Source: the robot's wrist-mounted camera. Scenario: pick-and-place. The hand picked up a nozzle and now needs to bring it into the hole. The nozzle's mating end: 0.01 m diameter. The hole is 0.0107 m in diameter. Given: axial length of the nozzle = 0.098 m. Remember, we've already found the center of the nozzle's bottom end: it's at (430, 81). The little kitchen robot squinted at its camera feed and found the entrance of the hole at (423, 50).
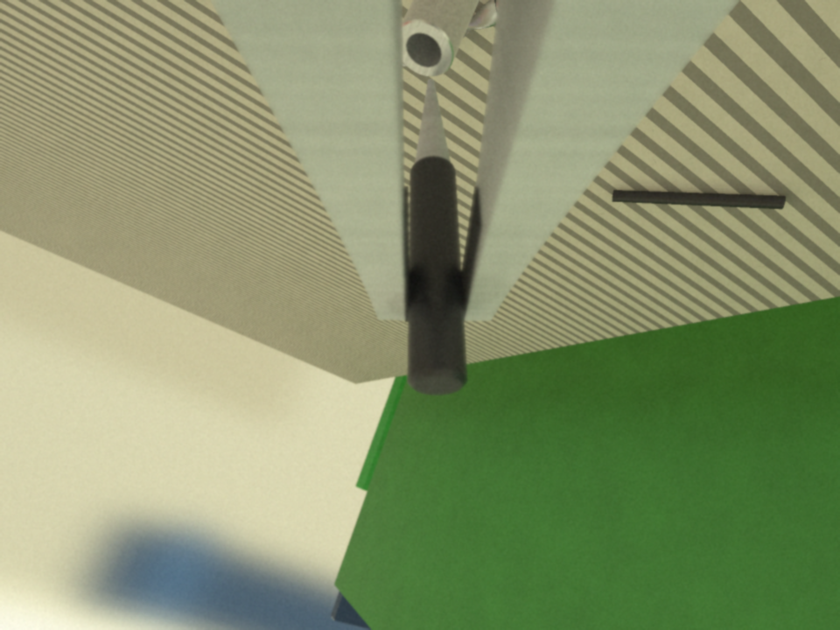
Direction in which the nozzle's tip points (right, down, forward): [0.00, -0.86, 0.51]
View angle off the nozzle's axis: 33°
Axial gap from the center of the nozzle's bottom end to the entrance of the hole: 0.5 mm
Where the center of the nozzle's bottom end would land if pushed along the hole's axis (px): (431, 80)

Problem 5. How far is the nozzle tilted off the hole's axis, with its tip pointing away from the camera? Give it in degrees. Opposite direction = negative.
15

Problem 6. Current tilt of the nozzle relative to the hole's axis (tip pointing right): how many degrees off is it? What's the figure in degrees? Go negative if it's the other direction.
-14

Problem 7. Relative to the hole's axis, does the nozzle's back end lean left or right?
Right

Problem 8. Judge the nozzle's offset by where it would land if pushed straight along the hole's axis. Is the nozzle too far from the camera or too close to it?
Too far from the camera, by 8.2 mm.

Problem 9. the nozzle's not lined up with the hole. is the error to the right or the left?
to the right

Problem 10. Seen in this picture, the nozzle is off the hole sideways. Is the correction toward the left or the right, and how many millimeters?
Toward the left, 5.5 mm
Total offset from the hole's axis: 9.8 mm
